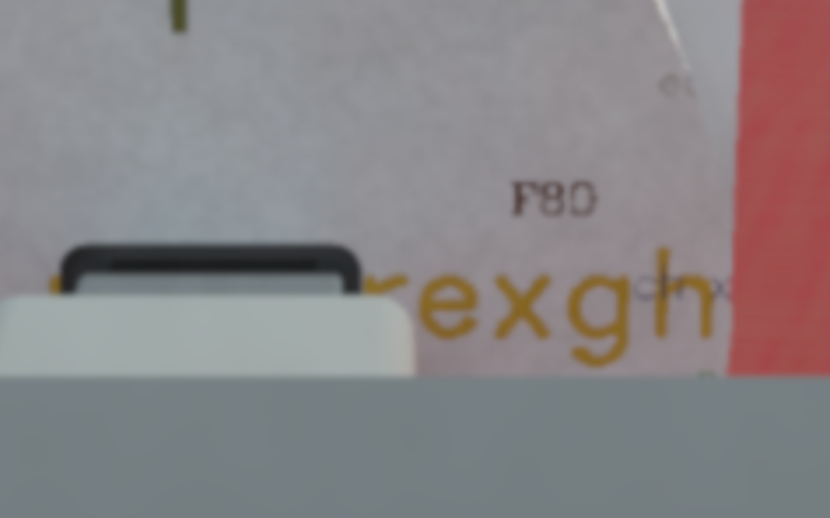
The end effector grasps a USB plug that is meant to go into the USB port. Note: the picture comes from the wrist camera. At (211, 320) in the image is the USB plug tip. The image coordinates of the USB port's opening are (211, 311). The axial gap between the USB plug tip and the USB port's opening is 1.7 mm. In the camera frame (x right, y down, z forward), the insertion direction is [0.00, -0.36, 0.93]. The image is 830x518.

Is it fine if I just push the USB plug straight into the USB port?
Yes. It's lined up and straight, so slide it straight in.
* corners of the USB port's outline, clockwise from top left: (74, 258), (346, 258), (346, 364), (77, 364)
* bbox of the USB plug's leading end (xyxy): [79, 273, 341, 367]
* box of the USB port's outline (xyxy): [74, 258, 346, 364]
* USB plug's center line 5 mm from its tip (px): (206, 352)
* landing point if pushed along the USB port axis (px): (212, 309)
